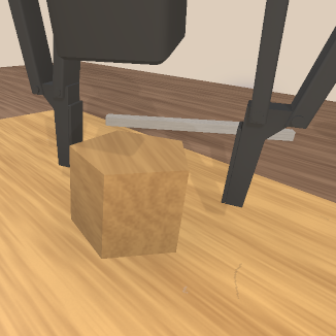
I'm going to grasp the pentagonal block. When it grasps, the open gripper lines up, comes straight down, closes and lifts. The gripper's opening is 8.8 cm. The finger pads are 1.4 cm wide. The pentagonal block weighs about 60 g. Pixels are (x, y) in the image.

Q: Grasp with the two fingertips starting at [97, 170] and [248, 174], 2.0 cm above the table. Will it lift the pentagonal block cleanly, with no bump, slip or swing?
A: No.
